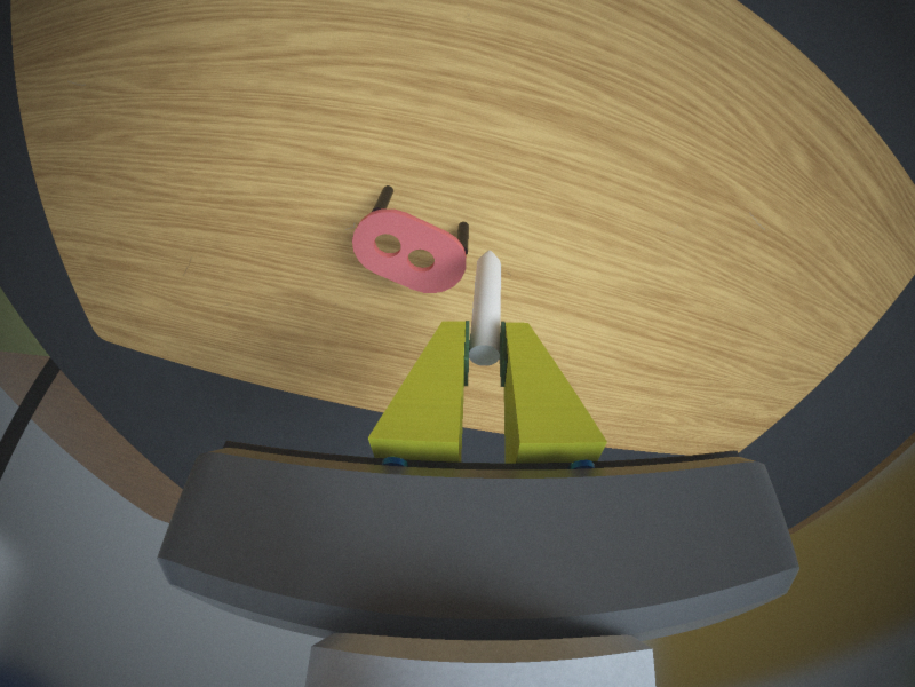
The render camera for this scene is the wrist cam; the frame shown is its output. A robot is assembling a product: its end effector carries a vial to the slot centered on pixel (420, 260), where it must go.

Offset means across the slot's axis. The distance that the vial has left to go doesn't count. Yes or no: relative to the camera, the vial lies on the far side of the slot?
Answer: No
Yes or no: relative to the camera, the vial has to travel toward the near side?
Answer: No
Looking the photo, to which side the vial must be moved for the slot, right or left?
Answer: Left
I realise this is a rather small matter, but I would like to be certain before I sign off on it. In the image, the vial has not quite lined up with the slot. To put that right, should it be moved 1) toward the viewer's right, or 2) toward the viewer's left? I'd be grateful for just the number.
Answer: 2
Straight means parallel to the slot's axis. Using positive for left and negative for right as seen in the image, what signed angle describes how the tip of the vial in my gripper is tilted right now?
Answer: -2°
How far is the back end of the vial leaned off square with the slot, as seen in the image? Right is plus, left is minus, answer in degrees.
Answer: -2°
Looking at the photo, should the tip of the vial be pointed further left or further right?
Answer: It should be pointed further left.
